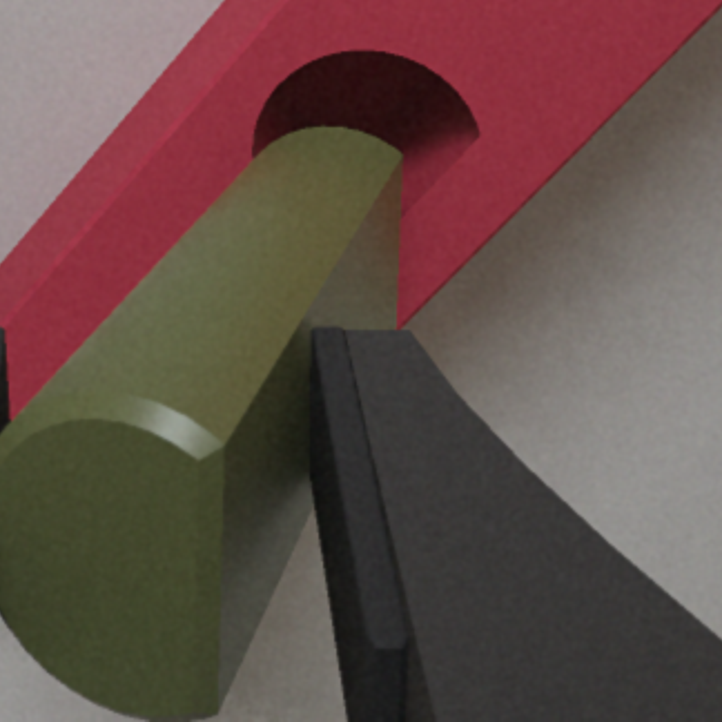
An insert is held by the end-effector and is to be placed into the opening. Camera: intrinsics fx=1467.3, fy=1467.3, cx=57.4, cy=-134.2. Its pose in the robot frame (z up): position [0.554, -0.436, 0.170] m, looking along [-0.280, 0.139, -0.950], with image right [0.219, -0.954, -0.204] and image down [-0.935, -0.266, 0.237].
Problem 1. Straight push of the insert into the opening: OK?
No. Swing the insert's rear end 11.3 deg to the right and 6.8 deg further from the camera, pivoting on its leading end. Roll it 37.9 deg clockwise, as seen from its rear end. Move the insert 2.3 mm to the right and 6.3 mm nearer to the camera. Then push it straight in.
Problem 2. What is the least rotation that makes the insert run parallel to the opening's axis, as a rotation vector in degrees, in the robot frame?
[13, -4, 0]
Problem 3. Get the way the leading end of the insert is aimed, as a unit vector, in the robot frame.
[-0.06, -0.22, -0.97]
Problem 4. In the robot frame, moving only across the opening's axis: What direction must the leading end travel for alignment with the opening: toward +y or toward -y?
-y
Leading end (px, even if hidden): [340, 227]
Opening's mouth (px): [366, 156]
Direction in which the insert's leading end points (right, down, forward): [0.39, -0.11, 0.91]
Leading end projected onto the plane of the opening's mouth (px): [340, 213]
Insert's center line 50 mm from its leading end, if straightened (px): [323, 581]
